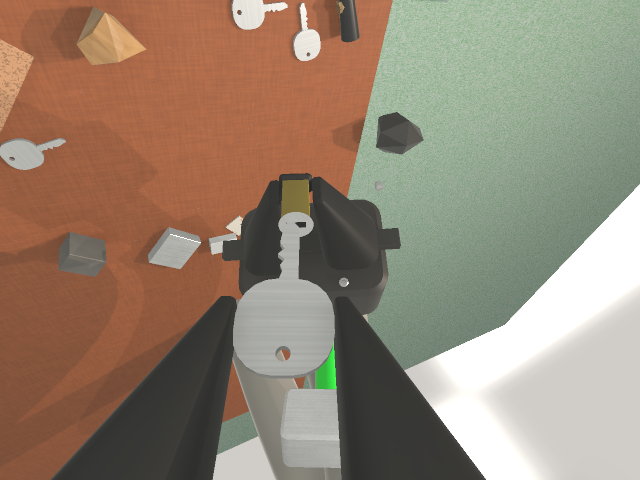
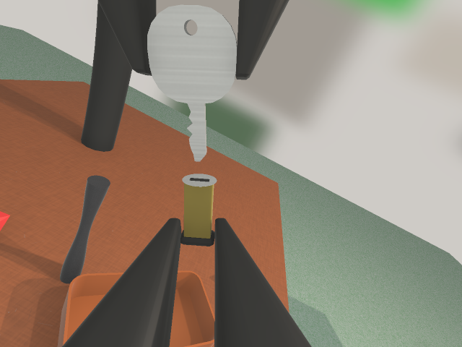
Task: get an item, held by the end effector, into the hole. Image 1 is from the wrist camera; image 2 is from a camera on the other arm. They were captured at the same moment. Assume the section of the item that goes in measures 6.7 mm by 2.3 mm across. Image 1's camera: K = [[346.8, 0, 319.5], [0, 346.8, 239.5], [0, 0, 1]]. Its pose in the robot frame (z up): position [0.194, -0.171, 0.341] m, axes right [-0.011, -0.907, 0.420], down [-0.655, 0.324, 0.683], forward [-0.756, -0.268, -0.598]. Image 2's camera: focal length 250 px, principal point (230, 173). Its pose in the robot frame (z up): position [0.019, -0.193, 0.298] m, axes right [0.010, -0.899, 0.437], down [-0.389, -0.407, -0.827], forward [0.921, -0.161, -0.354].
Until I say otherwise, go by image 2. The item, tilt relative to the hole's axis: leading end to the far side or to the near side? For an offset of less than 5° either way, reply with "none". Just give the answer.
Far side

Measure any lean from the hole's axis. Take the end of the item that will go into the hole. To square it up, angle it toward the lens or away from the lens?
Toward the lens

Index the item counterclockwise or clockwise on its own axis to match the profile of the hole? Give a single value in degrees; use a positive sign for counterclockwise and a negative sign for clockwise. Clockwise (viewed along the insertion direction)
2.2

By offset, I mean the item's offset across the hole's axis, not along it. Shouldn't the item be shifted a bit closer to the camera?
Yes

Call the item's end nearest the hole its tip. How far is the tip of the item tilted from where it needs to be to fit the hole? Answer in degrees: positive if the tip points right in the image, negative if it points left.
+3.7°

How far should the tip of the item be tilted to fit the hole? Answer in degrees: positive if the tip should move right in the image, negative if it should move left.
-3.7°
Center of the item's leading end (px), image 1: (290, 222)
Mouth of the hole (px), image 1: (296, 225)
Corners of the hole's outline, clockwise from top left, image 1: (285, 222), (306, 221), (306, 227), (286, 228)
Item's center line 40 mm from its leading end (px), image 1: (284, 339)
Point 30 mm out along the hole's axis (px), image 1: (296, 293)
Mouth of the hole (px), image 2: (199, 179)
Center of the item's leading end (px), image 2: (197, 160)
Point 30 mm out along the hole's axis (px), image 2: (202, 95)
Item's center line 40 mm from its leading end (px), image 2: (192, 43)
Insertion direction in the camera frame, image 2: [-0.07, 0.94, 0.34]
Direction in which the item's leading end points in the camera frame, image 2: [-0.02, 0.87, 0.49]
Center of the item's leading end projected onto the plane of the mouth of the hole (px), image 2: (197, 173)
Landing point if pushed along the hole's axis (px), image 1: (290, 211)
